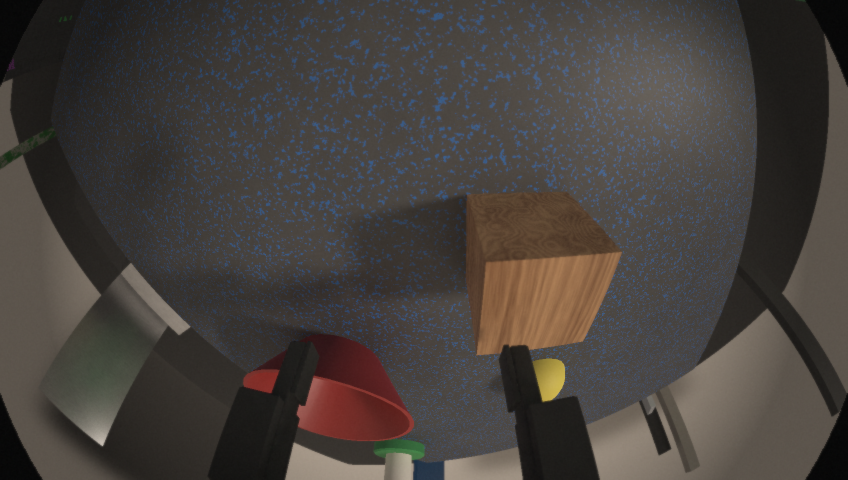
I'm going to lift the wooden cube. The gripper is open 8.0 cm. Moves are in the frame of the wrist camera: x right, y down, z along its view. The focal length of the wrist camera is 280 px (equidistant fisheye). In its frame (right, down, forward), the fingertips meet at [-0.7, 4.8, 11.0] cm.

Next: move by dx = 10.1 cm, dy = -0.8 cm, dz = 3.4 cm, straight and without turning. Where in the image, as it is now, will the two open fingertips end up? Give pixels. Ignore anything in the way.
[520, 311] and [630, 300]

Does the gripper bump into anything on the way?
Yes

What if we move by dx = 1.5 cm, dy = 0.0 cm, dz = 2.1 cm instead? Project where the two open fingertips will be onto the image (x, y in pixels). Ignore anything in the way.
[359, 335] and [518, 333]

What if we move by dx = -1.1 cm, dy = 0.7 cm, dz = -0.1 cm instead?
[294, 361] and [474, 370]

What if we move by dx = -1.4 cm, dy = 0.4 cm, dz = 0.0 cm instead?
[289, 354] and [468, 363]

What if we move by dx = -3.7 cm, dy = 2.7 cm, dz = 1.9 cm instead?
[274, 373] and [414, 387]
